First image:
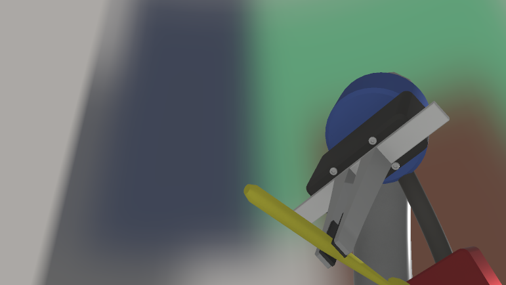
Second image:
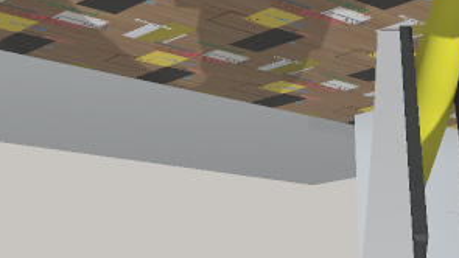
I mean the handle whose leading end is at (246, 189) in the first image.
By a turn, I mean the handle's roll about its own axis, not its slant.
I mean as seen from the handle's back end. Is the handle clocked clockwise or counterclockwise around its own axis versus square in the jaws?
clockwise
